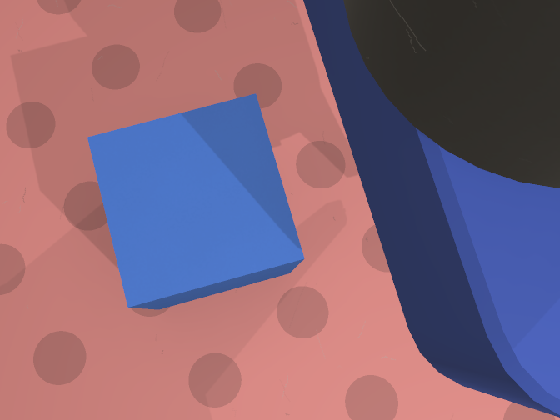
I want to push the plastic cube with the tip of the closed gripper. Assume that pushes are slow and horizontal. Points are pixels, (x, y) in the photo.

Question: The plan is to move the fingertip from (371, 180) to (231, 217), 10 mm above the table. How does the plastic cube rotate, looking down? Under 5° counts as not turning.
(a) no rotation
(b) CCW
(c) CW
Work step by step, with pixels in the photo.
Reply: In the photo, it goes mostly left.
The center of mass is at (201, 214). Projected to the push's height, it's at (205, 223).
The push's line passes through the center of mass.
Pushing left, through the center of mass, slides it with almost no turn.
Answer: a
